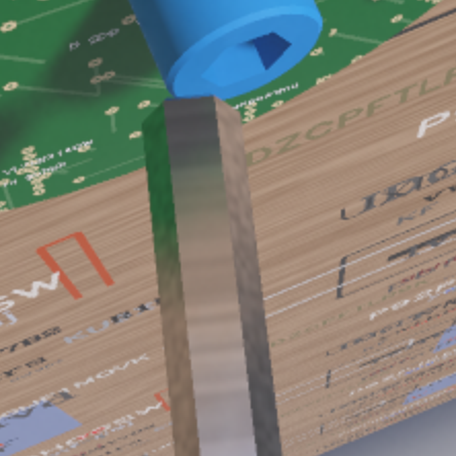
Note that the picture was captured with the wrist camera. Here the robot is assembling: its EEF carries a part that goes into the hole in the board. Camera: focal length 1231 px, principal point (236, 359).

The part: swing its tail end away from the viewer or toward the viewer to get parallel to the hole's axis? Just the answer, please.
Away

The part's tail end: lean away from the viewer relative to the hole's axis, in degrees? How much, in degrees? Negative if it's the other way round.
-6

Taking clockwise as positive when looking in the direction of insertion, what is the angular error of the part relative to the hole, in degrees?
-4°

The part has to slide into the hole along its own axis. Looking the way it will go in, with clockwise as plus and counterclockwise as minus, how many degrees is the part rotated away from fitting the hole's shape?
-4°

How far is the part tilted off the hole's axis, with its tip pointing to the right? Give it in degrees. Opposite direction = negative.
15

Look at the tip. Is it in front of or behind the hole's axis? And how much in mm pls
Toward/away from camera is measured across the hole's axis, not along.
3.1 mm in front

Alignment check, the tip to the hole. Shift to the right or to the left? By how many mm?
5.2 mm right
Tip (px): (190, 112)
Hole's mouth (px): (246, 60)
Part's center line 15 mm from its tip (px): (213, 315)
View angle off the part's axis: 64°
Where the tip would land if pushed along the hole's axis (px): (174, 74)
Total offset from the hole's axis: 6.0 mm
